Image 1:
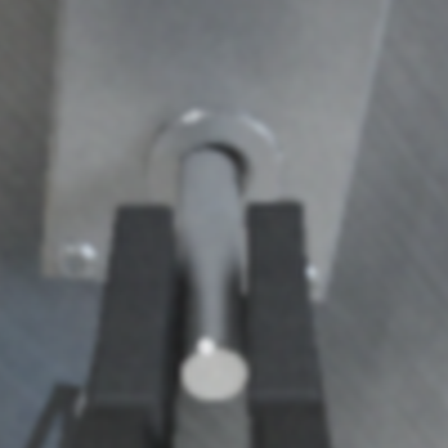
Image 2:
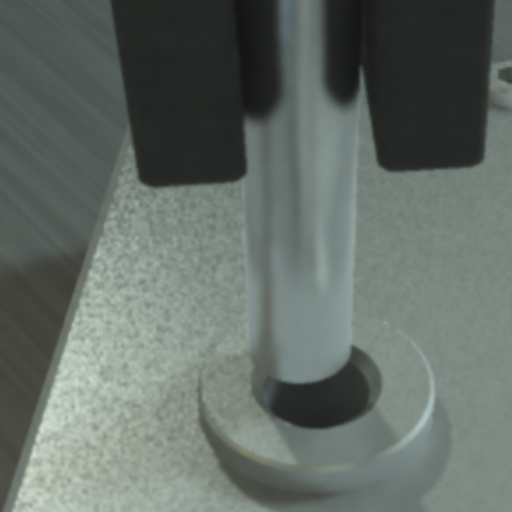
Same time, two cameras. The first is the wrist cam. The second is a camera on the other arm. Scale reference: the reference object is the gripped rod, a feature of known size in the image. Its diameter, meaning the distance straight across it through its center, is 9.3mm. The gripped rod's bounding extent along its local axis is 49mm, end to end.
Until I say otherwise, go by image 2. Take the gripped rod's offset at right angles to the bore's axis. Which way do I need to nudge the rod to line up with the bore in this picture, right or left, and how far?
Right, 1.5 mm
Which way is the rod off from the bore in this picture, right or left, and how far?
Left, 1.5 mm
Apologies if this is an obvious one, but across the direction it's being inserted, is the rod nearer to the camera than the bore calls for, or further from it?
further
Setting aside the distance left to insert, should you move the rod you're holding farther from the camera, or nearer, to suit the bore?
Nearer
